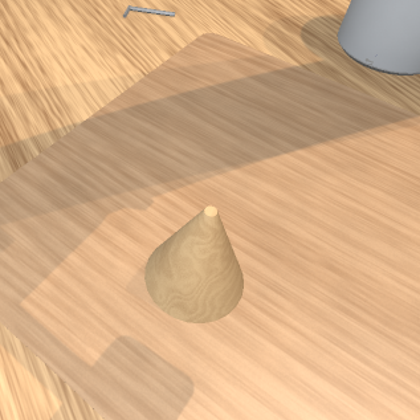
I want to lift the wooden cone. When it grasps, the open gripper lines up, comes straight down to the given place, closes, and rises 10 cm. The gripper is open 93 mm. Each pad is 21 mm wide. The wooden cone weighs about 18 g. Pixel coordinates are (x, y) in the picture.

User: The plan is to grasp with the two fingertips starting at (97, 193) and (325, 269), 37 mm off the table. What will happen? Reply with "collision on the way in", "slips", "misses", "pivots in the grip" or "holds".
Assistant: holds
